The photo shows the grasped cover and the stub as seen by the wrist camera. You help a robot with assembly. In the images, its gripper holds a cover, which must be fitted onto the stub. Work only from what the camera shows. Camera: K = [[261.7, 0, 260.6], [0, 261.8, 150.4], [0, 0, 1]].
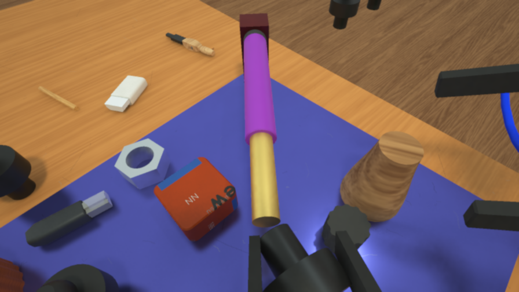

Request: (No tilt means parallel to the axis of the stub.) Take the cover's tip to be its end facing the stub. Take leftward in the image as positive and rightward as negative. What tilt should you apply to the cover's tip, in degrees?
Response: -27°
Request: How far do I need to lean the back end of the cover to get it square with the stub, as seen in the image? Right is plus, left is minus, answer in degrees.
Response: -27°
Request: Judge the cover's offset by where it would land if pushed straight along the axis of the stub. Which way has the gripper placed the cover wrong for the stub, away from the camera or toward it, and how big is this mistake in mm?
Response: Away from the camera, 6 mm.
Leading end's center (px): (272, 234)
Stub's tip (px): (266, 222)
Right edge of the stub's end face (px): (280, 221)
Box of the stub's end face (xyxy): [252, 216, 280, 227]
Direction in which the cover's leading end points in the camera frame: [-0.50, -0.68, 0.54]
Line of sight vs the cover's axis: 73°
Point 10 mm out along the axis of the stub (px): (267, 244)
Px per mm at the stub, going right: 2.2
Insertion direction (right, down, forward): [-0.05, -0.80, 0.60]
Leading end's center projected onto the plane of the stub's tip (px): (272, 226)
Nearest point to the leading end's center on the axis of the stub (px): (266, 230)
